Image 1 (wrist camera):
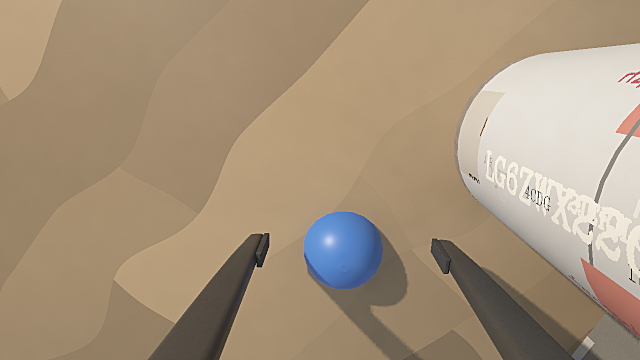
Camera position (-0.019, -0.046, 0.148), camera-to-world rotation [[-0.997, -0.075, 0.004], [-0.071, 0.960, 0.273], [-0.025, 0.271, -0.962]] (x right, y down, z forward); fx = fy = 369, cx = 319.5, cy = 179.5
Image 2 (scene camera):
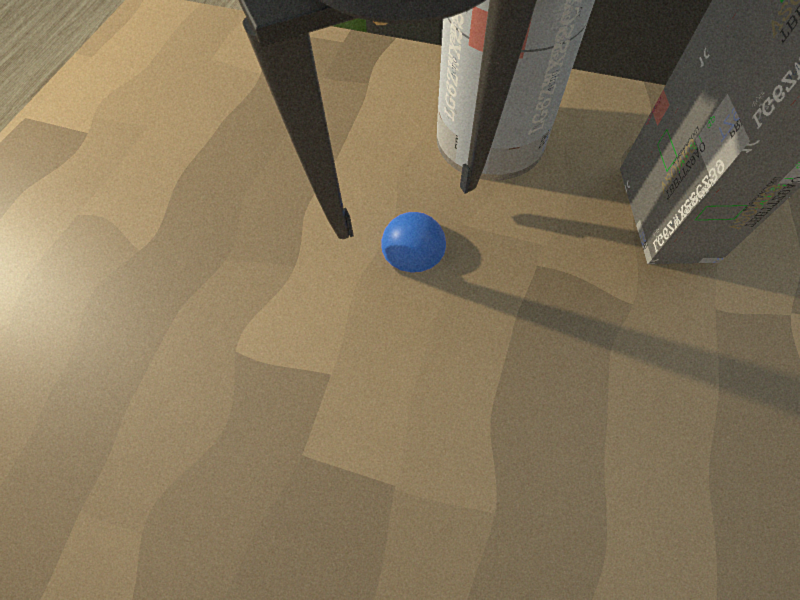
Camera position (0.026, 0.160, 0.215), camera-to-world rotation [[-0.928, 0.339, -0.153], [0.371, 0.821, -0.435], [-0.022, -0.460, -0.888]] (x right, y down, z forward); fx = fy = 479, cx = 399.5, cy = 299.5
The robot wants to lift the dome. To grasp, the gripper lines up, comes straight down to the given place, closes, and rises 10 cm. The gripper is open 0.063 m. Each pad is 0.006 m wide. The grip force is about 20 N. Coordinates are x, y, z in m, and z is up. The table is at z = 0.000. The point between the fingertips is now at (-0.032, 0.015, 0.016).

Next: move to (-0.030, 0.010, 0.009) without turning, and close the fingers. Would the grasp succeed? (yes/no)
no

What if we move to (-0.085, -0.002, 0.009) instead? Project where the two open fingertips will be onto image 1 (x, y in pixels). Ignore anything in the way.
(406, 201) and (566, 206)

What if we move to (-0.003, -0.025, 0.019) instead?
(190, 133) and (369, 138)
